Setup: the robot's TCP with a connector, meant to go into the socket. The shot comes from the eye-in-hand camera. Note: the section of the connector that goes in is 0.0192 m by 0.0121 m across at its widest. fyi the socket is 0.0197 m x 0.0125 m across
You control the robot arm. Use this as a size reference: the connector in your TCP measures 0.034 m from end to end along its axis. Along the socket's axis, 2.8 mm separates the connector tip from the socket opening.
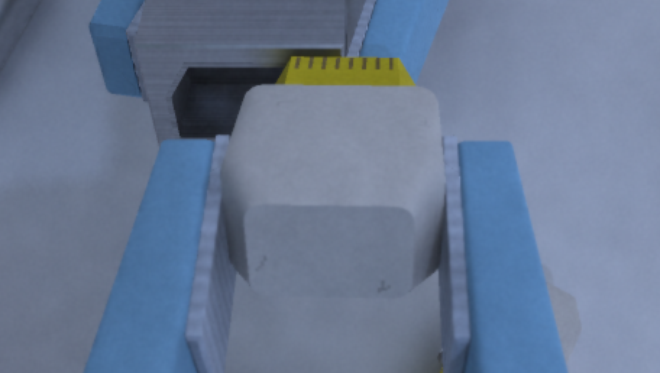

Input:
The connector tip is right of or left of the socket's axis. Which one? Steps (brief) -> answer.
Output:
Tip at (345, 100), socket at (246, 104)
Gap along the axis ≈ 2.8 mm
Pushed straight in, it lands at (346, 85)
Its miss has a component of 98.1 px right
Scale that way ≈ 7.56 px/mm
Offset = 98.1 / 7.56 = 13.0 mm
Final answer: Right
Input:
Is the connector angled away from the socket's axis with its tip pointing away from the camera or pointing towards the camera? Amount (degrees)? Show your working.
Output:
If it were straight, the connector would be seen about 41° from end-on
It's seen about 26° from end-on
Its back end leans 41 - 26 = 15° towards the camera, so its tip points away from the camera
Final answer: Away, 15 degrees
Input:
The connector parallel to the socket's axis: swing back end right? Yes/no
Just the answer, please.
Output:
Yes
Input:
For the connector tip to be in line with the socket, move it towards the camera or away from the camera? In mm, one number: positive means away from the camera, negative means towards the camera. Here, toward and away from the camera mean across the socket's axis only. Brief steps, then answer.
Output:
Tip at (345, 100), socket at (246, 104)
Gap along the axis ≈ 2.8 mm
Pushed straight in, it lands at (346, 85)
Its miss has a component of 26.7 px towards the camera
Scale that way ≈ 5.73 px/mm
Offset = 26.7 / 5.73 = 4.7 mm
Final answer: 4.7
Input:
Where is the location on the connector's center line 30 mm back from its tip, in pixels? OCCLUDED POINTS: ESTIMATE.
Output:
(332, 229)
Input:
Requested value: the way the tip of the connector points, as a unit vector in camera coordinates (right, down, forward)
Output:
[0.03, -0.56, 0.83]
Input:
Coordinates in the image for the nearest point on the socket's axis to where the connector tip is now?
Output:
(244, 118)
